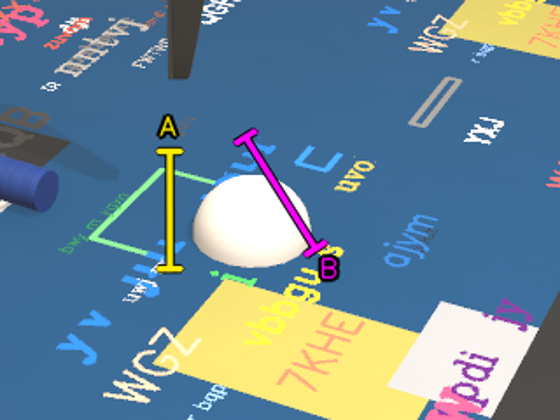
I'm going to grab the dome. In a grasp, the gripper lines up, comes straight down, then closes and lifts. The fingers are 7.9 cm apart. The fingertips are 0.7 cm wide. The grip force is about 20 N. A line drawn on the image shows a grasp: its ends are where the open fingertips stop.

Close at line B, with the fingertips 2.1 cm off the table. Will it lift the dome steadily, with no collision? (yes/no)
no
